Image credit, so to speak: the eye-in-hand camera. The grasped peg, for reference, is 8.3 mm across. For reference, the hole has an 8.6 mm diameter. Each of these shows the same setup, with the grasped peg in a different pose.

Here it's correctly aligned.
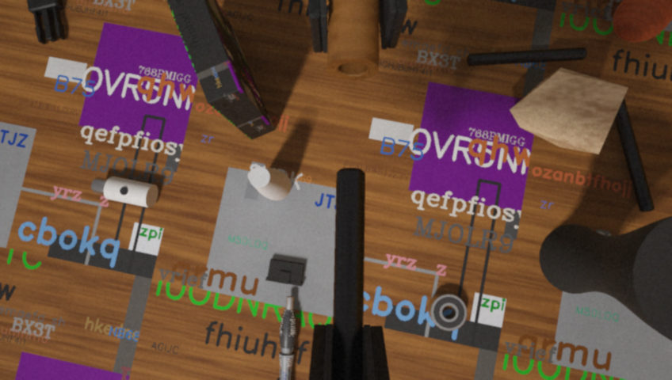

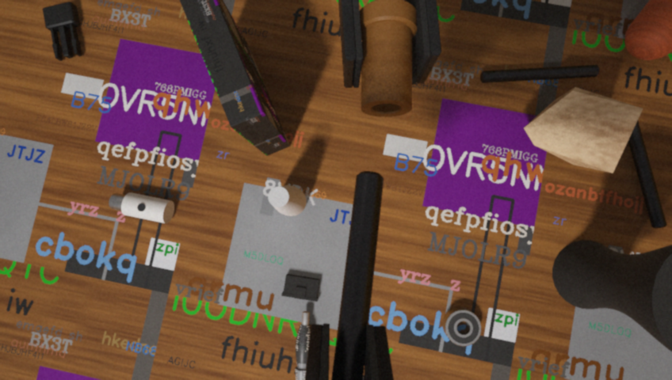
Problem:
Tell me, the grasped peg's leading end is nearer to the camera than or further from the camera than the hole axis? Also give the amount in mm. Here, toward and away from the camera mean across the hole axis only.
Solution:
1 mm further
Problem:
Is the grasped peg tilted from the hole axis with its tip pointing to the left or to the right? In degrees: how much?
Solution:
5.4 degrees right
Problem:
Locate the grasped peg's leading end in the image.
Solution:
(370, 174)

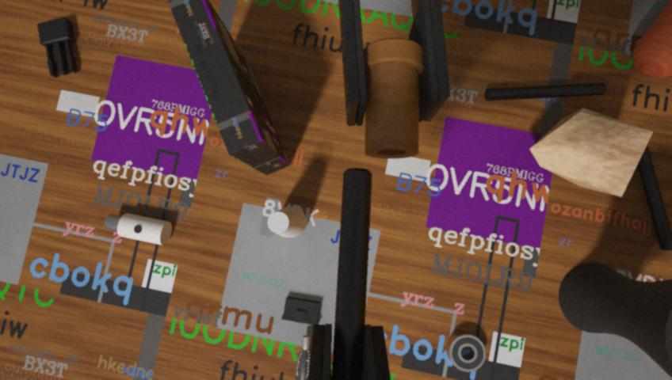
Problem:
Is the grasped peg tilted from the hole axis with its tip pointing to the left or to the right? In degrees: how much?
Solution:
2.1 degrees right
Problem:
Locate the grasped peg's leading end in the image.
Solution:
(358, 170)

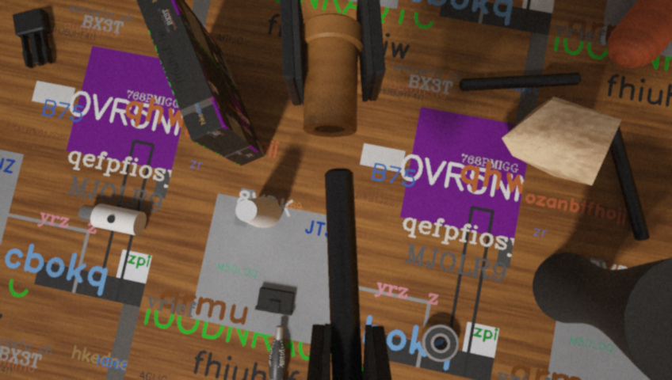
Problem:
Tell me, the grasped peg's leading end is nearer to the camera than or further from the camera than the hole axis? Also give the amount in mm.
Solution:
3 mm further
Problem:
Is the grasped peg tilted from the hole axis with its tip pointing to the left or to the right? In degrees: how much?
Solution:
3.6 degrees left
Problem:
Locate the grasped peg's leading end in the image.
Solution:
(338, 170)

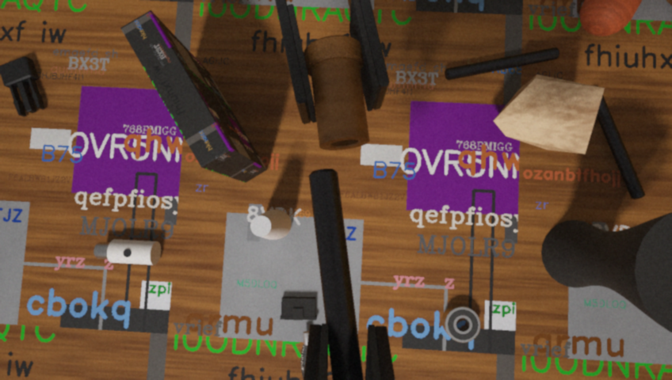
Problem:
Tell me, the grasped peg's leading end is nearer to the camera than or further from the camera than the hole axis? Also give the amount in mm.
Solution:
7 mm nearer
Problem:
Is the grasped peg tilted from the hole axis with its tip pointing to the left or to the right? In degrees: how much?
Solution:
0.0 degrees
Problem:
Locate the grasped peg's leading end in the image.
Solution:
(322, 170)

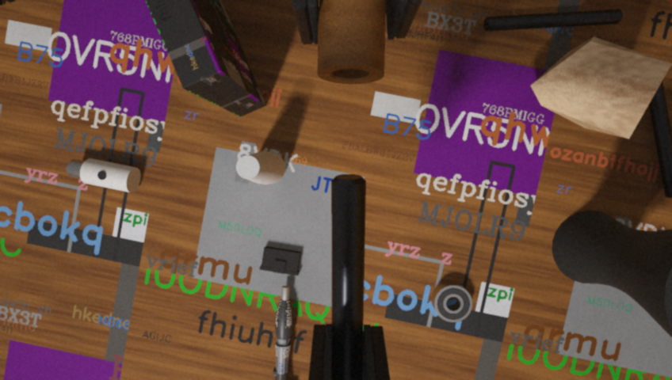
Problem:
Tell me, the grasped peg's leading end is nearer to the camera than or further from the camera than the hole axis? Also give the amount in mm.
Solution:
4 mm further
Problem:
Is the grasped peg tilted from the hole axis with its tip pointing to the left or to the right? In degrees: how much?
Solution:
0.8 degrees left
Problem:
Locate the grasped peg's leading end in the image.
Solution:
(348, 176)
